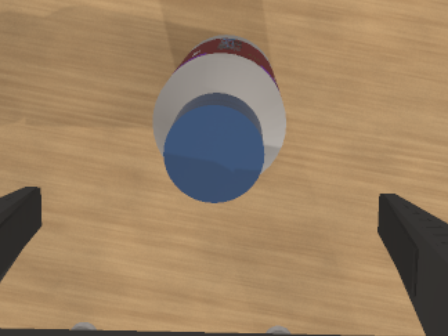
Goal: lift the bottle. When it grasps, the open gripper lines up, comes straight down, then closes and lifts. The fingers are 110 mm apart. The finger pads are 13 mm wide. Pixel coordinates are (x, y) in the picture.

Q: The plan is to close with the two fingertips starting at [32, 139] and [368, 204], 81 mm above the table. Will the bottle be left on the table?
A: Yes.
